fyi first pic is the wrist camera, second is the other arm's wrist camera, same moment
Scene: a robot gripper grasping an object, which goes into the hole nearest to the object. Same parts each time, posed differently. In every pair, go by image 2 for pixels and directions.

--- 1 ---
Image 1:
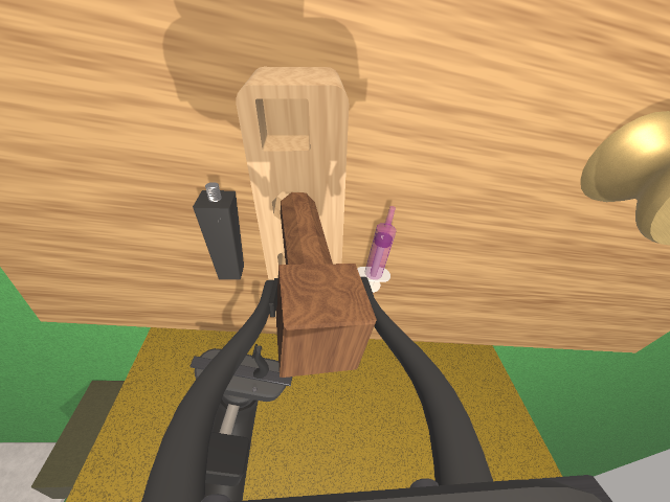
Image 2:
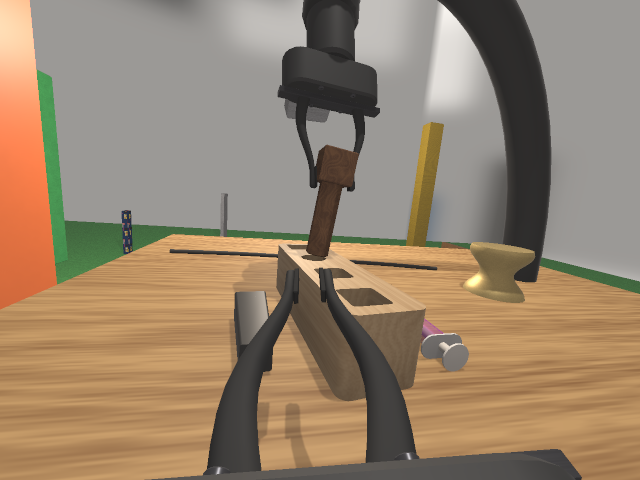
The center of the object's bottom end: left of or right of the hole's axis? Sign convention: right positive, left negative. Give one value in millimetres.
2.7

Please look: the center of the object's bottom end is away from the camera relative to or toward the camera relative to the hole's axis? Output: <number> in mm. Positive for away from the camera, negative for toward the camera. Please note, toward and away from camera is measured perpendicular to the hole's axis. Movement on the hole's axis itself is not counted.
4.1
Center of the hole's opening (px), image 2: (313, 257)
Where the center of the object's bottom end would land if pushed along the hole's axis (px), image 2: (316, 257)

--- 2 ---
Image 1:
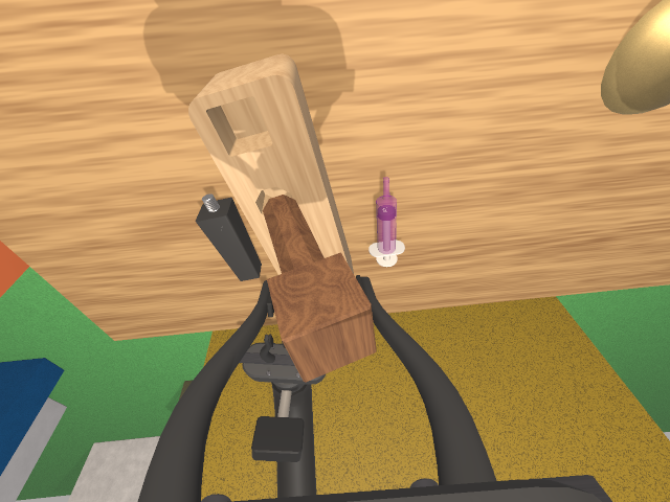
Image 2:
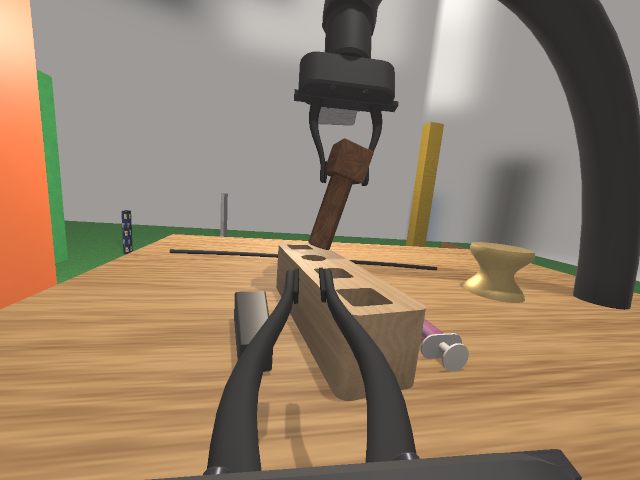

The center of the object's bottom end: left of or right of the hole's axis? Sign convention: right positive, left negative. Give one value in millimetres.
4.0

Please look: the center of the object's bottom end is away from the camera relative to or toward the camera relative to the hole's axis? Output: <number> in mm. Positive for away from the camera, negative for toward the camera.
3.2
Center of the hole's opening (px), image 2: (313, 257)
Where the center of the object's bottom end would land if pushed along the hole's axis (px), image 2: (317, 257)

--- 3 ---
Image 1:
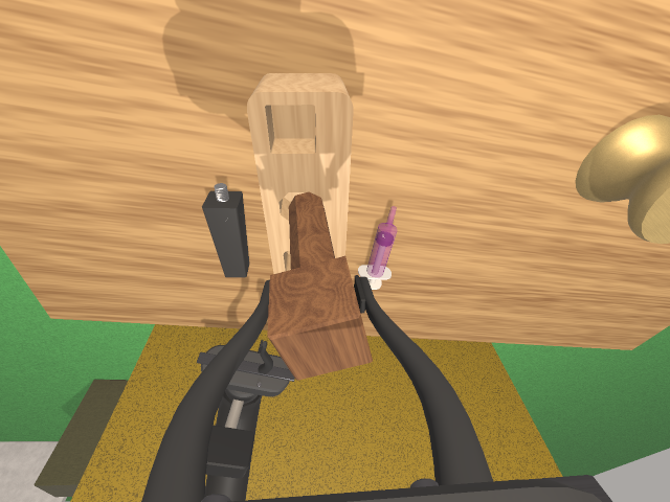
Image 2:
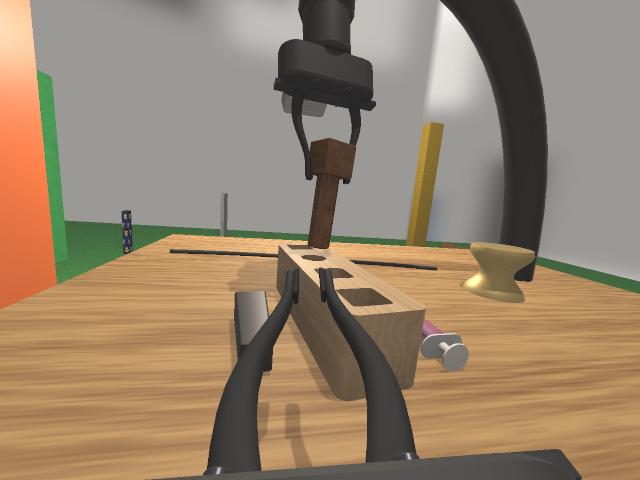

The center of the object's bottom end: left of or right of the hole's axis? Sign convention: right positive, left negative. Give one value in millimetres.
3.7

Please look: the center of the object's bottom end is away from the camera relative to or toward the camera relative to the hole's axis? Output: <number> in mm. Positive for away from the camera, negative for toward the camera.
8.7
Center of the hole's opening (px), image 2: (313, 257)
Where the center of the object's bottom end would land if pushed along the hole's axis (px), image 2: (317, 256)

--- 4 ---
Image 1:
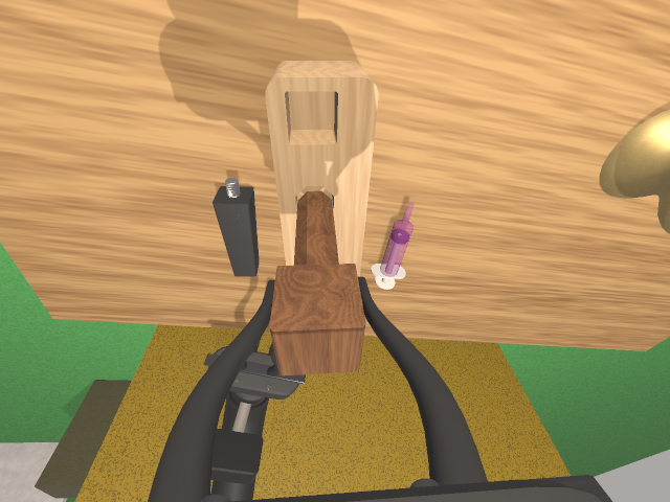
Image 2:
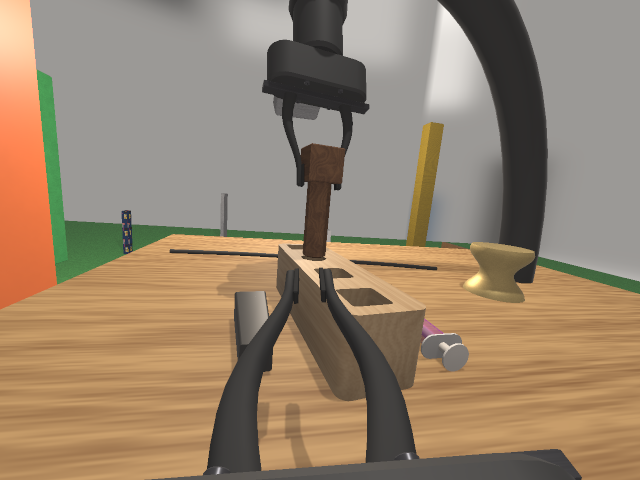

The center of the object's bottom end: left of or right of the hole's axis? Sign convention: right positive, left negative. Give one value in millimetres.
0.0

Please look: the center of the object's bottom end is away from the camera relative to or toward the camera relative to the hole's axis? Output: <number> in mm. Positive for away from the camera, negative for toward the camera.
0.0
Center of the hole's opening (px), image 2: (313, 257)
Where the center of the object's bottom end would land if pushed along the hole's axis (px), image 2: (313, 257)
